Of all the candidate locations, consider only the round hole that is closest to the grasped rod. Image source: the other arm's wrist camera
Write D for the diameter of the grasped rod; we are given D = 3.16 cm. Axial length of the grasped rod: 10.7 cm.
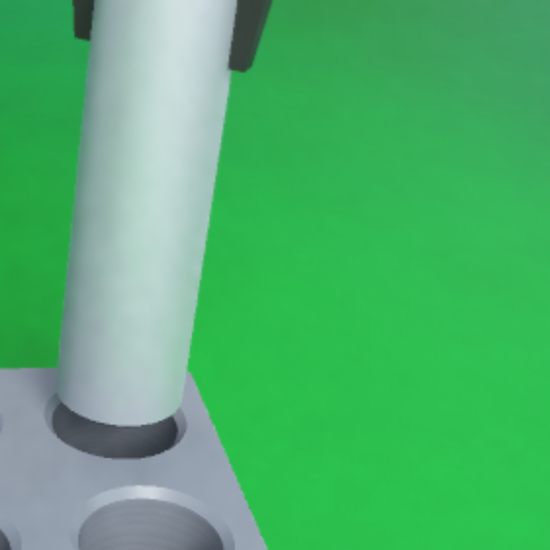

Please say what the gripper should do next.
It's lined up and straight, so push it straight in.
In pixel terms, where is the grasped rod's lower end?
(118, 396)
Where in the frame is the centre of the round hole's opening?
(115, 417)
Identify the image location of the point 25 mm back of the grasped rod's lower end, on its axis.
(129, 308)
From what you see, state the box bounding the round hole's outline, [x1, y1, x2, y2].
[52, 383, 178, 454]
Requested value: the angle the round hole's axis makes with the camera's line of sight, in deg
57 deg
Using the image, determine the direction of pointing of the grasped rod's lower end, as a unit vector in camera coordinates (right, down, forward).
[-0.13, 0.91, 0.38]
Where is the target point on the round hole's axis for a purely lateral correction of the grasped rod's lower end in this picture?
(118, 396)
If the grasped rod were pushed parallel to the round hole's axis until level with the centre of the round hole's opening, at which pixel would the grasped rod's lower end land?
(115, 417)
